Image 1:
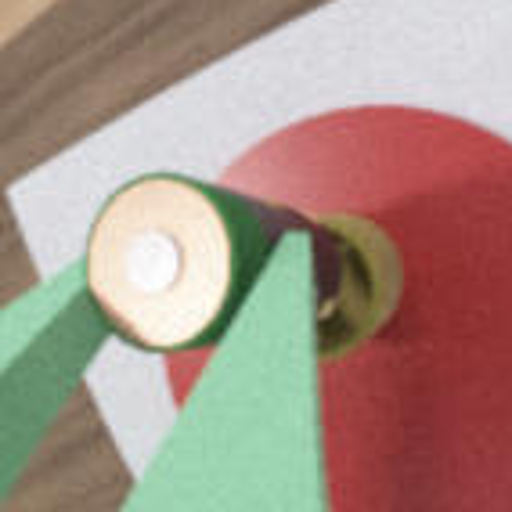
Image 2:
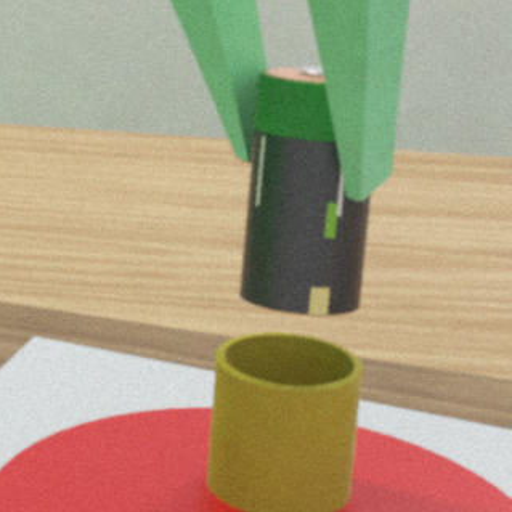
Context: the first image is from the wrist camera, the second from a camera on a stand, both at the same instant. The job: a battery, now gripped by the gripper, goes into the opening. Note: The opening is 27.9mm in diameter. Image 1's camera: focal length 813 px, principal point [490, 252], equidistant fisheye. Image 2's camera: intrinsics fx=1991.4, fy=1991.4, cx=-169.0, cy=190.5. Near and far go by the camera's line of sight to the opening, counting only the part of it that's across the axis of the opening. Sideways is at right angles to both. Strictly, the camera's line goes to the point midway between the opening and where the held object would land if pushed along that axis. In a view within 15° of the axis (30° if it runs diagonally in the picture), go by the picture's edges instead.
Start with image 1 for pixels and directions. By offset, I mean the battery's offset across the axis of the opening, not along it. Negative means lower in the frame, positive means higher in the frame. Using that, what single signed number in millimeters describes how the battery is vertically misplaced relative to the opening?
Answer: +6 mm
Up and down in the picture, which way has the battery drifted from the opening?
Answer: Up
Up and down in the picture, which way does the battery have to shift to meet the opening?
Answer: Down
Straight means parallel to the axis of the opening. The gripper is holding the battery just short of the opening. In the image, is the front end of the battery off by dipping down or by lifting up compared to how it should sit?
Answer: down
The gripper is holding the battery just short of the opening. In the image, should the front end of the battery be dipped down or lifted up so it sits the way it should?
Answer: up
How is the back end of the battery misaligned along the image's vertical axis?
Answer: Tilted up
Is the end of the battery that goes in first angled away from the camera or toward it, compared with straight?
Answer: toward
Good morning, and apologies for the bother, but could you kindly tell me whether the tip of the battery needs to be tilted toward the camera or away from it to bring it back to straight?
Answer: Away
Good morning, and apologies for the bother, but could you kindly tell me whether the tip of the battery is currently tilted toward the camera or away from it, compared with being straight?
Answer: Toward
